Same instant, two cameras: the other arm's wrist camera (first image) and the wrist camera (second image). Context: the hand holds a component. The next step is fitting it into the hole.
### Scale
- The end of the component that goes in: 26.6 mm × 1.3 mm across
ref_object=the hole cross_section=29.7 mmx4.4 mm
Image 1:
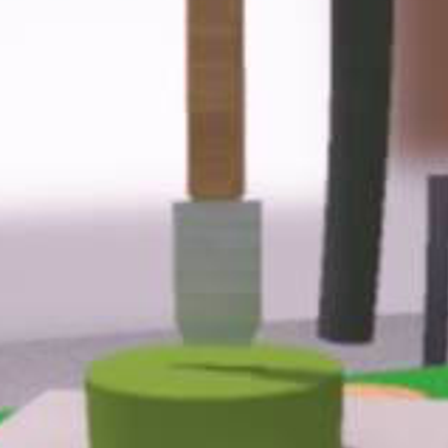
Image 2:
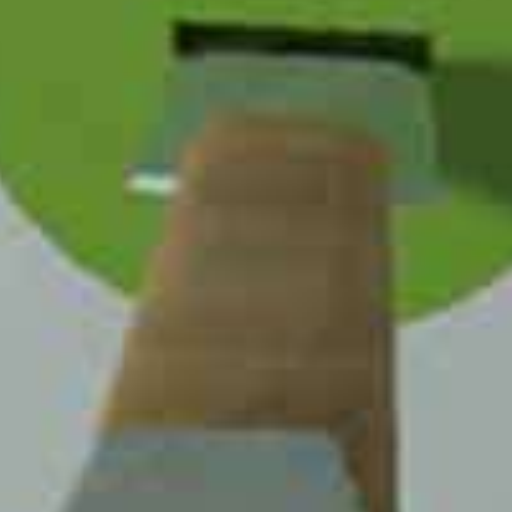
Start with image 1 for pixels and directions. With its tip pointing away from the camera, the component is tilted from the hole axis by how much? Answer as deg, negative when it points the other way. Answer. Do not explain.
0
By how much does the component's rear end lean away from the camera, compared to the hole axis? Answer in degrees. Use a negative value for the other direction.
0
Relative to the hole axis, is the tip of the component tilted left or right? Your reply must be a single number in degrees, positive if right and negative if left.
0
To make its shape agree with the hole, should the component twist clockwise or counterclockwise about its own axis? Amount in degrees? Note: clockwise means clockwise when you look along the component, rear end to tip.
0°
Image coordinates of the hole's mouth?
(216, 367)
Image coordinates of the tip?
(218, 346)
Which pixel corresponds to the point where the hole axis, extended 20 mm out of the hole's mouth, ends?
(216, 302)
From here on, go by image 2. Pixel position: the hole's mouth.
(302, 45)
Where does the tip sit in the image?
(304, 59)
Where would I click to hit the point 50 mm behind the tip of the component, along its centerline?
(283, 212)
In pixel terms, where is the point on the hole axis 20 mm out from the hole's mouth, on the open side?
(294, 92)
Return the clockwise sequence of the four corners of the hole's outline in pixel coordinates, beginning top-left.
(172, 20), (434, 34), (431, 71), (171, 57)
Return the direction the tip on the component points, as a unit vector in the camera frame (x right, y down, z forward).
[0.12, -0.38, 0.92]
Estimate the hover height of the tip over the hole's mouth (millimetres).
6.3 mm
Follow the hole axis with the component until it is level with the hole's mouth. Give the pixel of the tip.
(306, 46)
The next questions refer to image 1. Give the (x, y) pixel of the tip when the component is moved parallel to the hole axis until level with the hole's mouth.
(218, 367)
